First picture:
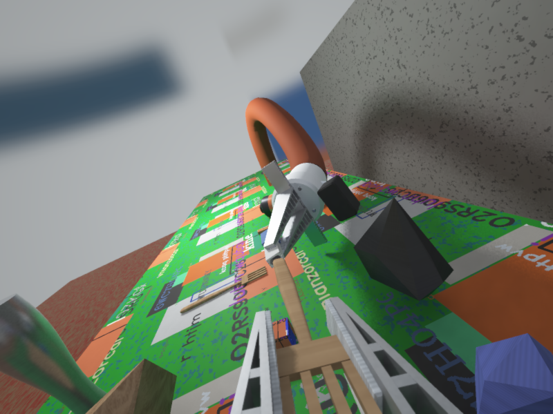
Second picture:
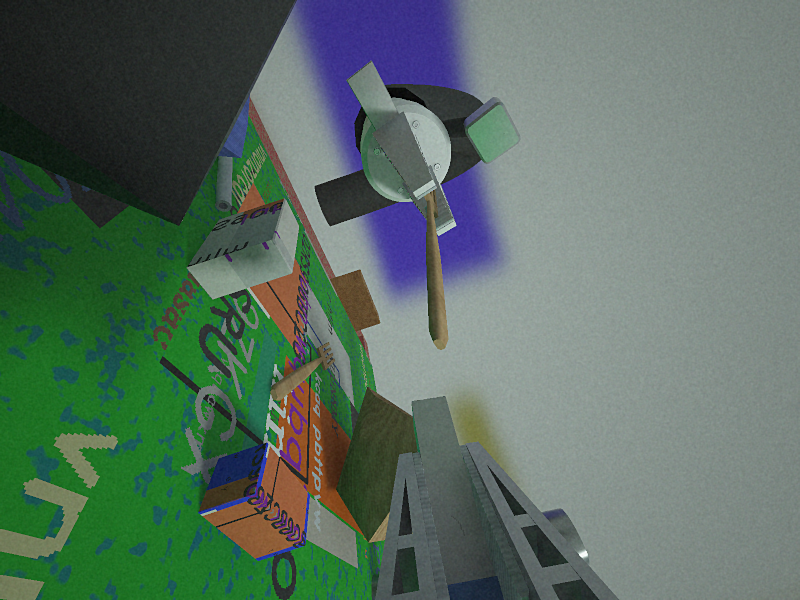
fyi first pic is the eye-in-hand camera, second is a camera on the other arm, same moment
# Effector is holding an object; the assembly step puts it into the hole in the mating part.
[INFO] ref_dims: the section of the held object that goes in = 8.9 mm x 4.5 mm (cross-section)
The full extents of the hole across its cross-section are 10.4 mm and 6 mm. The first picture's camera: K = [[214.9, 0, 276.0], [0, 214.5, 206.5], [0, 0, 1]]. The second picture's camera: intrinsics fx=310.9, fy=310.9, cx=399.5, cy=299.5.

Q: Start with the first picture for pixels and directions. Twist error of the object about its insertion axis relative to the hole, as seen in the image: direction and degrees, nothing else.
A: clockwise 24°
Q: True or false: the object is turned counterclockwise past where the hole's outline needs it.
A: False
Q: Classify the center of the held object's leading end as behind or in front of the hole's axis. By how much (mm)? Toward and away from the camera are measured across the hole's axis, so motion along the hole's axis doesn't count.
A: 9 mm in front
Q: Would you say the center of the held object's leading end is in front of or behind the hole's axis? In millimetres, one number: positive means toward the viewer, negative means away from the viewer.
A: 9
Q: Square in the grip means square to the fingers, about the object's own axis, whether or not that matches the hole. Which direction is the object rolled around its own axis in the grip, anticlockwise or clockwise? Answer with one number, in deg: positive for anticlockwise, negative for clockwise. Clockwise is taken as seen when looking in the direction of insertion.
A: 2
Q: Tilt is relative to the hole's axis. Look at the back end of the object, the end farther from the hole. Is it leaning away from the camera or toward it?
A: Toward it
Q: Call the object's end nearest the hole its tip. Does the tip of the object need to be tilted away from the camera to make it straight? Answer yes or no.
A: no
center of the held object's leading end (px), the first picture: (278, 260)
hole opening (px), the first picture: (275, 260)
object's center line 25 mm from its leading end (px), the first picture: (282, 271)
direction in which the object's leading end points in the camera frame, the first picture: [-0.08, -0.02, 1.00]
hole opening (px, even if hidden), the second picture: (428, 412)
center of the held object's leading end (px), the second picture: (439, 344)
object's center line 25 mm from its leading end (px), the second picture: (435, 291)
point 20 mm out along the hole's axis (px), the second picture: (416, 356)
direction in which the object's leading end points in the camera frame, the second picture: [-0.04, 0.69, -0.73]
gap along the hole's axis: 19 mm
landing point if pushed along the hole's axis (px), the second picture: (455, 396)
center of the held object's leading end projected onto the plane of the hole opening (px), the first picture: (275, 250)
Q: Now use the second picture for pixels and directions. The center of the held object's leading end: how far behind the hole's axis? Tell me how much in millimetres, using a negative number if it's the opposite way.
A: -4
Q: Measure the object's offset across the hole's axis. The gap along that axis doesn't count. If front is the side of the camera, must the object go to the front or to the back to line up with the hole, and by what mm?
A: To the back, 4 mm.
